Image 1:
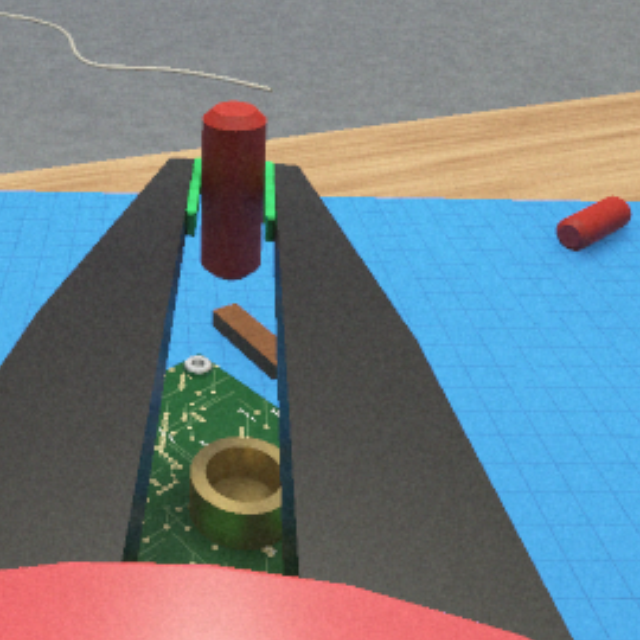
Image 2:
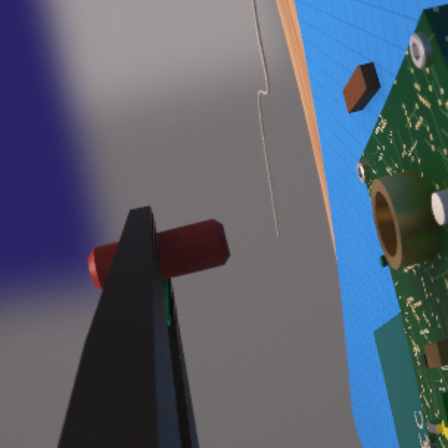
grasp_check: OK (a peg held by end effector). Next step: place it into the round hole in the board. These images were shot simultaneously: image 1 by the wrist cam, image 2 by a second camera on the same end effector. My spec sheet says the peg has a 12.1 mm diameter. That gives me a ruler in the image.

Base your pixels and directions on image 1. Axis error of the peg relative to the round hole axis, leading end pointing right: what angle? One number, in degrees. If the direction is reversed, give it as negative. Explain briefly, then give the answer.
Leading end at [230, 269]
30 mm back along its center line: [234, 131]
If it were straight, that would be at [238, 130]
The difference has a component of 4.5 px left
At about 5.33 px/mm, that's 4.5 / 5.33 = 0.8 mm
Its tail end leans asin(0.8 / 30) = 2° that way, so its leading end points right
=> 2
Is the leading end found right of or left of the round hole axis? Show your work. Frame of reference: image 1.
Leading end at [230, 269], round hole at [244, 473]
Gap along the axis ≈ 36.0 mm
Pushed straight in, it lands at [221, 415]
Its miss has a component of 26.3 px left
Scale that way ≈ 4.85 px/mm
Offset = 26.3 / 4.85 = 5.4 mm
=> Left
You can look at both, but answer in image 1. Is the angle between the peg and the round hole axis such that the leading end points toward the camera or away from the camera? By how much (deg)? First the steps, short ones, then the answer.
If it were straight, the peg would be seen about 60° from end-on
It's seen about 59° from end-on
Its tail end leans 60 - 59 = 1° toward the camera, so its leading end points away from the camera
=> 1° away
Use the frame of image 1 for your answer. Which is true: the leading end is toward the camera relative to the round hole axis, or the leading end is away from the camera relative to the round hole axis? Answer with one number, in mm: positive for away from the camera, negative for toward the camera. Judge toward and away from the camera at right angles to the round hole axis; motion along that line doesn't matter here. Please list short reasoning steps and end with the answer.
Image 1: leading end at [230, 269], round hole at [244, 473]
Image 2: leading end at [226, 239], round hole at [385, 224]
Let g be the gap along the axis, d the offset away from image 1's camera, and s the offset to the right in image 1
s ≈ -5.4 mm
In image 1 it looks 37.9 mm out along the axis: 0.74 g + 0.67 d + 0.01 s = 37.9
In image 2 it looks 38.9 mm out along the axis: 0.97 g + 0.19 d - 0.15 s = 38.9
Solving: g = 35.9 mm, d = 16.9 mm
=> 16.9
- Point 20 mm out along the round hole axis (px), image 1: [250, 390]
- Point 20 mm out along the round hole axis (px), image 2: [301, 246]
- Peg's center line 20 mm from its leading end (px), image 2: [149, 258]
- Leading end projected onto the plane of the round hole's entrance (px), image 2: [364, 206]
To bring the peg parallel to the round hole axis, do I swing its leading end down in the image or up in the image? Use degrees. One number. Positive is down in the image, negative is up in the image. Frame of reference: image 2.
2
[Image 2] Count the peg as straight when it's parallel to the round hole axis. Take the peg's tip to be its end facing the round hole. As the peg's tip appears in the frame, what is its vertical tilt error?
Tip tilted up
